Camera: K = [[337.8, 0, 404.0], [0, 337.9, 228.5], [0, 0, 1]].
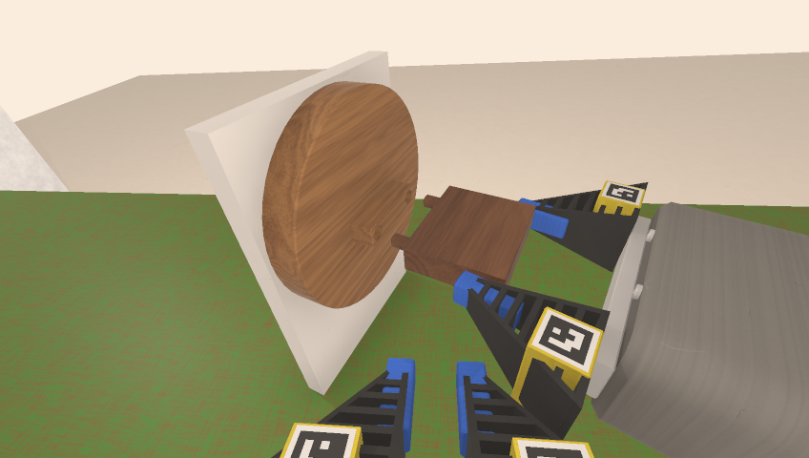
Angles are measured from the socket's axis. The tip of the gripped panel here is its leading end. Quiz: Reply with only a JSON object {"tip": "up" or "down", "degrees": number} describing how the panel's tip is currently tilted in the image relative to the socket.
{"tip": "up", "degrees": 2}

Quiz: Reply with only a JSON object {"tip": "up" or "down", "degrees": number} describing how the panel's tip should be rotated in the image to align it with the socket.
{"tip": "down", "degrees": 2}

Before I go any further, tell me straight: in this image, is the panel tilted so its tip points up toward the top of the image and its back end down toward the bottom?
Yes

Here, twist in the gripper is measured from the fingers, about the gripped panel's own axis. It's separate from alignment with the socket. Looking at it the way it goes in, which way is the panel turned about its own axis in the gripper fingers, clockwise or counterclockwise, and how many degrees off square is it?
2° counterclockwise

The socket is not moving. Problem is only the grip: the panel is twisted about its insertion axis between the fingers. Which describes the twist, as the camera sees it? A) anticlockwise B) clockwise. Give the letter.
A

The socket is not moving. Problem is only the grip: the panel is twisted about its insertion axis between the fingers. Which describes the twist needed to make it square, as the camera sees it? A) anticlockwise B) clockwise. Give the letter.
B

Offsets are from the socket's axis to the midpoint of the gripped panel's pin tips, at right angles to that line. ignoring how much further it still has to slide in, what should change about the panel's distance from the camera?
make it farther

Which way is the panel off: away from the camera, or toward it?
toward
